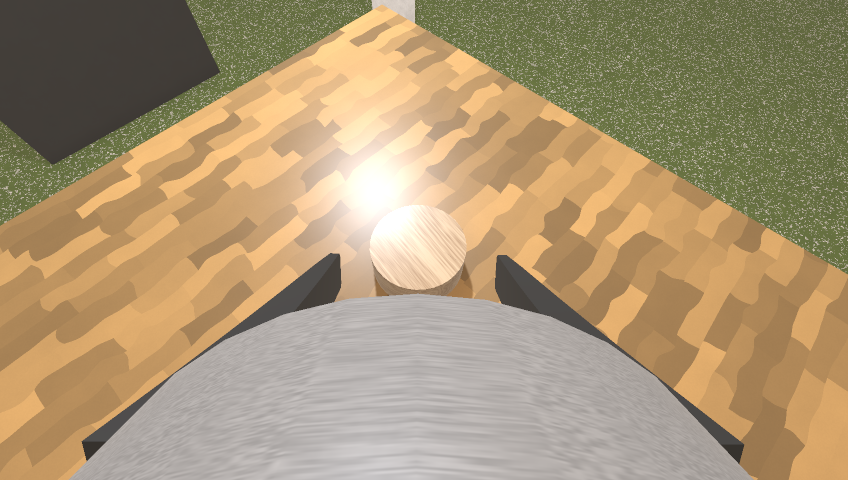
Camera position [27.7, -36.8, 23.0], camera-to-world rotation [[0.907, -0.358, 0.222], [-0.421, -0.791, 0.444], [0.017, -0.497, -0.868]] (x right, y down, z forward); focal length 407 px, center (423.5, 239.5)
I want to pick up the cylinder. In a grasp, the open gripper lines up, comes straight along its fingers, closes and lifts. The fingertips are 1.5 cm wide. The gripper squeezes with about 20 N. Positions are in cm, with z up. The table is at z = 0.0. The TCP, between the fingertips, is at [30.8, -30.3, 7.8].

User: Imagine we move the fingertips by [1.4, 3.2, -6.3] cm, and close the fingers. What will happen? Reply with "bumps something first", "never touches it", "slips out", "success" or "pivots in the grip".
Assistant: success

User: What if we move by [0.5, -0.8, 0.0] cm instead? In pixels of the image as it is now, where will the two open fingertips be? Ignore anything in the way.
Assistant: [359, 281] and [516, 283]

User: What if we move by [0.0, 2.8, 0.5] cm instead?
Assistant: [317, 212] and [465, 213]

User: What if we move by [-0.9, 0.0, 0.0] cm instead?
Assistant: [319, 277] and [476, 279]

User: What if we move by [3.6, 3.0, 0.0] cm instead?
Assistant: [392, 187] and [530, 189]

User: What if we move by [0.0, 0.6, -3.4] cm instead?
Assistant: [348, 290] and [478, 291]

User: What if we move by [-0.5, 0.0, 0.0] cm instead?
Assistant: [329, 274] and [485, 275]

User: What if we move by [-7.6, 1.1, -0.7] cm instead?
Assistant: [152, 325] and [313, 327]

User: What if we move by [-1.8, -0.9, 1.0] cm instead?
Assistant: [298, 295] and [470, 297]
